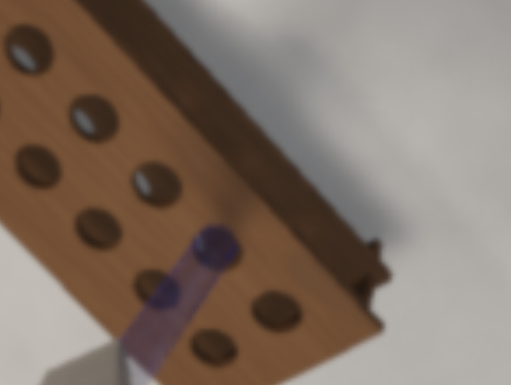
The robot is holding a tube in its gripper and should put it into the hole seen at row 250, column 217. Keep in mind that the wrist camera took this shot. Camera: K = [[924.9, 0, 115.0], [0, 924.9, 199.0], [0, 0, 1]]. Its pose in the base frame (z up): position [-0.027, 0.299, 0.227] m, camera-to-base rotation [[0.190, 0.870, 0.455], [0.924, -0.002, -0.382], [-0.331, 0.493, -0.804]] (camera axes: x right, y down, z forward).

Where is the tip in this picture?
(219, 239)

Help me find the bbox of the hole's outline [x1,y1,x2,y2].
[192, 228, 242, 271]

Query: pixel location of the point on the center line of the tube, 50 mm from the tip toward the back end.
(139, 353)

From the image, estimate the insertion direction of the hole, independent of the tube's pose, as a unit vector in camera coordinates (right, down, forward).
[0.33, -0.49, 0.80]

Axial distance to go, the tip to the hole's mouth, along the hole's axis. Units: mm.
10.3 mm

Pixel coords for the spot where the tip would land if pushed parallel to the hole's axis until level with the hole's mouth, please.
(229, 217)

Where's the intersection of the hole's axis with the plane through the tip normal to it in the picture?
(206, 273)

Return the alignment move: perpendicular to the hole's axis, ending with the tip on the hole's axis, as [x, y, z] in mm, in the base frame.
[9.6, -4.5, 0.0]

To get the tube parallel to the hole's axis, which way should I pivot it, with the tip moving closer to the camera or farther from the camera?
closer

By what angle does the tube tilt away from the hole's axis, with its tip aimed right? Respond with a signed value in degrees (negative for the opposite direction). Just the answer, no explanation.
+5

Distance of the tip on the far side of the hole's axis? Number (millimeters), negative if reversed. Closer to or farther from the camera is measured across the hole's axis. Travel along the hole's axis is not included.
-10.6

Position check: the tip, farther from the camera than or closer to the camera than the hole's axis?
closer

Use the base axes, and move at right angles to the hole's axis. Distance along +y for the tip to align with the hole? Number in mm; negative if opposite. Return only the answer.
-4.5

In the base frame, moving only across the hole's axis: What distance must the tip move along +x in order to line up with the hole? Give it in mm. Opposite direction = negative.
+9.6
